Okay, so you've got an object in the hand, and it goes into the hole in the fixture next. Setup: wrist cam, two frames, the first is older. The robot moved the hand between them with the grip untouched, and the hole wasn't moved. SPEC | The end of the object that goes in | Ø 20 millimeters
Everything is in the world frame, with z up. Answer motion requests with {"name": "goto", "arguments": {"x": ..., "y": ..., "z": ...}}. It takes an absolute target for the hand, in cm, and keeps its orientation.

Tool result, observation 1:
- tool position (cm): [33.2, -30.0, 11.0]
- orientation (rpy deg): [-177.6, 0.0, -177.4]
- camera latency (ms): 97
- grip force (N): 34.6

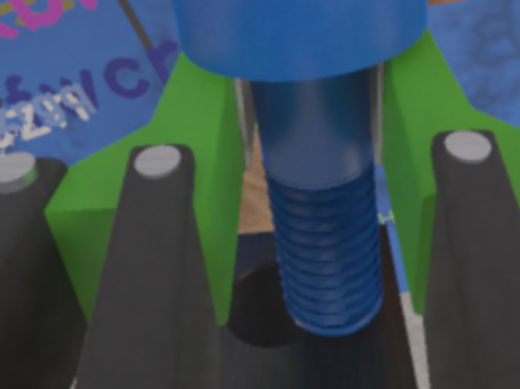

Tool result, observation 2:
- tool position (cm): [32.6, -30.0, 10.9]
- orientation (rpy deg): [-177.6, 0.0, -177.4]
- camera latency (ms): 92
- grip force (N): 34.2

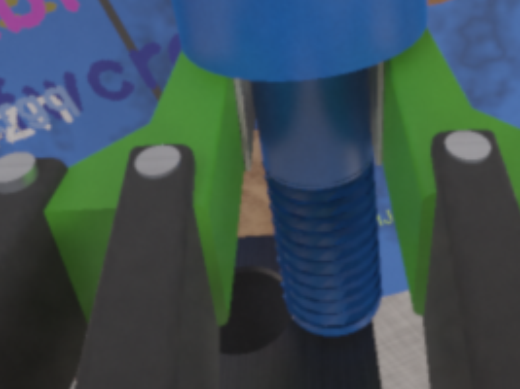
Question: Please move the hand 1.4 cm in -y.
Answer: {"name": "goto", "arguments": {"x": 32.6, "y": -31.4, "z": 10.9}}
